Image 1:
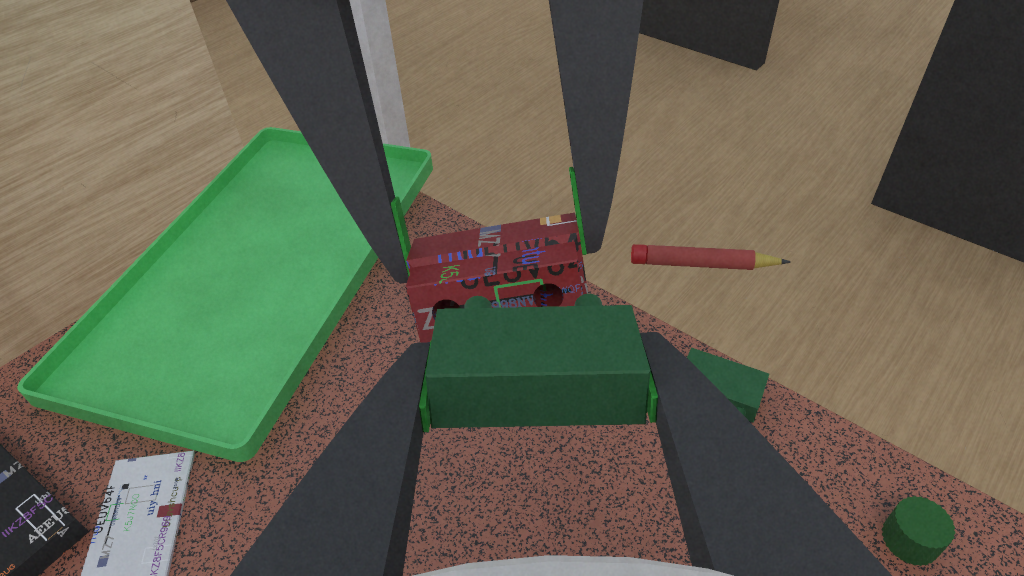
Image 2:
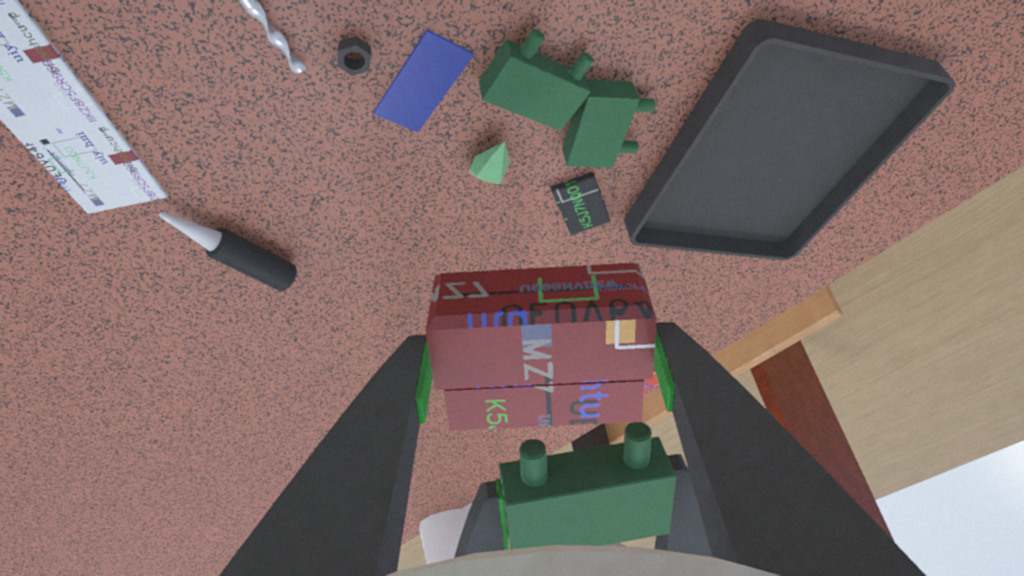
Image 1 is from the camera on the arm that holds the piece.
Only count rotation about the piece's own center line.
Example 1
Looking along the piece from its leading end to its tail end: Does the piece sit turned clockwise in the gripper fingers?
no
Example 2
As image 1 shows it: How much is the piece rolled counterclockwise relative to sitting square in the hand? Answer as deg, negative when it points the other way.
-2
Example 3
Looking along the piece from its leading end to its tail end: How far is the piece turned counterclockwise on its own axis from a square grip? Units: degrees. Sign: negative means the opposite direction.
2
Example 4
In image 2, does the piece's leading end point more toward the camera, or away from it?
toward
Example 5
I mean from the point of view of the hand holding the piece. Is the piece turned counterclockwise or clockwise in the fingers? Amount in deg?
clockwise, 2 deg
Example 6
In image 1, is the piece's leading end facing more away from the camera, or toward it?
away
